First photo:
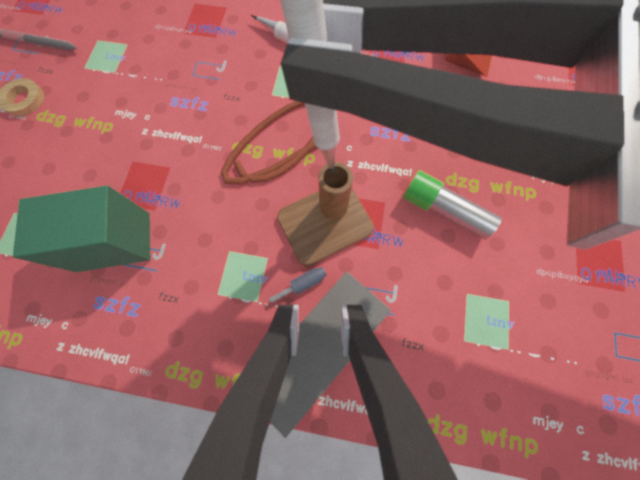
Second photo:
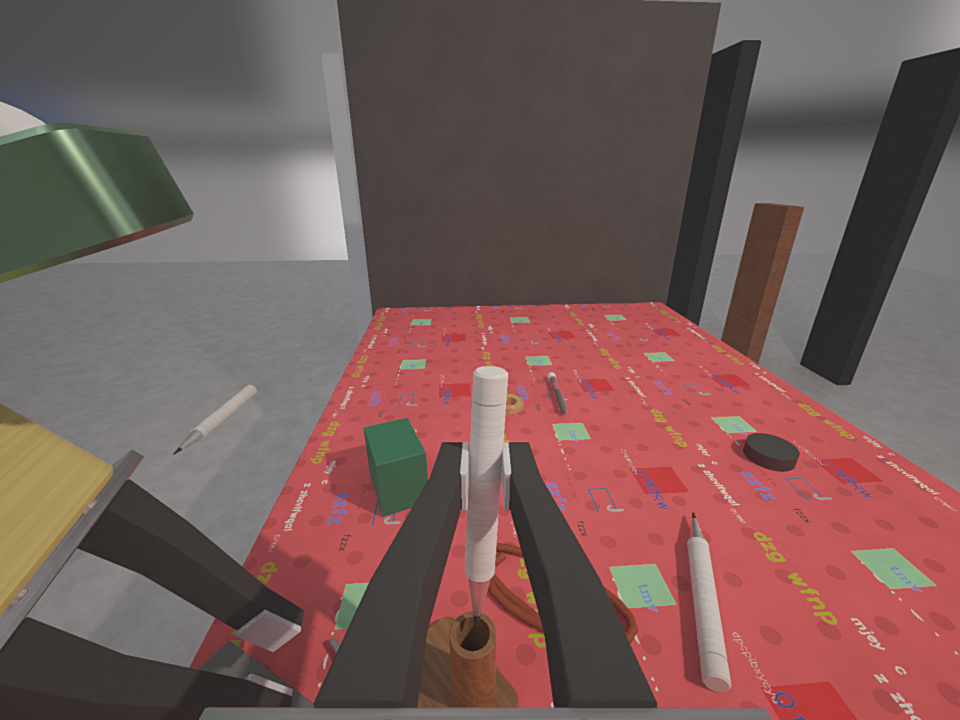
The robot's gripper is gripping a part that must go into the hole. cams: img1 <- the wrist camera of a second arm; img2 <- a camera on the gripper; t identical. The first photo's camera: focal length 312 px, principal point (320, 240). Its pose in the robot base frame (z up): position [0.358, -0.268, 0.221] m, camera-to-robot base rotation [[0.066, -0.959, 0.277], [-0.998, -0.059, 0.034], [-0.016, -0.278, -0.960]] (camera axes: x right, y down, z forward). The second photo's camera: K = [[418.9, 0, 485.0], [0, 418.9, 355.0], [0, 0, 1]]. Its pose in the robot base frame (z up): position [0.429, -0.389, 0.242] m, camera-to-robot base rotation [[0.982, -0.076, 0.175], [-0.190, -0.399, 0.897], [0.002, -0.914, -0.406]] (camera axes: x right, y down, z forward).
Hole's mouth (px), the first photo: (335, 177)
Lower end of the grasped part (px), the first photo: (332, 172)
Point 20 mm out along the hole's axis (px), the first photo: (337, 159)
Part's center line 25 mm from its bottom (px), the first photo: (328, 146)
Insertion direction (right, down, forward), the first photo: [0.02, 0.28, 0.96]
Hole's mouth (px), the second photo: (472, 633)
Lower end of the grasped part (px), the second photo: (476, 626)
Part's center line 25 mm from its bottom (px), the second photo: (478, 581)
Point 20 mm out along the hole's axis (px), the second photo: (472, 603)
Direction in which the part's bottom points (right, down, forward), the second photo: [-0.05, 0.96, 0.27]
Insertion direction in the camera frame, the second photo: [0.00, 0.91, 0.41]
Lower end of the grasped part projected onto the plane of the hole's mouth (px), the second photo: (476, 628)
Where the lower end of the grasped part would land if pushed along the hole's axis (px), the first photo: (332, 174)
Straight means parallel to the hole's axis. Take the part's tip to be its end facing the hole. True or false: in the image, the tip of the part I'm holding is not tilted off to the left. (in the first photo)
True
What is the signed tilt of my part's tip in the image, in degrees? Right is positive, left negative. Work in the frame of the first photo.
7°
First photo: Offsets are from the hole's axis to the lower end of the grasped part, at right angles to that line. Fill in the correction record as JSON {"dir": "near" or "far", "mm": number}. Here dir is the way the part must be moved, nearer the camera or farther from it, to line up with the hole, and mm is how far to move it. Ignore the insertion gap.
{"dir": "near", "mm": 2}
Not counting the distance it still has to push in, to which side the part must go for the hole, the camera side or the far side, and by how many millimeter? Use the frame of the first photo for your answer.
To the camera side, 2 mm.
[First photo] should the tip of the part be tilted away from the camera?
yes
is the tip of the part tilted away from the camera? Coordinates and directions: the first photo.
no
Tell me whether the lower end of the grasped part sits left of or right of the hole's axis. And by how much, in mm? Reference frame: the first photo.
2 mm left
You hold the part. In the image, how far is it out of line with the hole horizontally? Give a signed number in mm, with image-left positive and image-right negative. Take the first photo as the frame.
+2 mm
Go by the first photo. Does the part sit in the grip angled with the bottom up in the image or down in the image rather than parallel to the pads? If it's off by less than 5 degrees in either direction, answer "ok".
ok
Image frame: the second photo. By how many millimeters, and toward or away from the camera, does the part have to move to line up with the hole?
2 mm toward the camera.
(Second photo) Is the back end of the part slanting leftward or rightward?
It slants rightward.
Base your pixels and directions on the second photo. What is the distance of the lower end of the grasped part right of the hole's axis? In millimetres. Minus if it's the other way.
2
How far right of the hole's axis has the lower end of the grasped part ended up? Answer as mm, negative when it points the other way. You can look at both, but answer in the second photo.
2
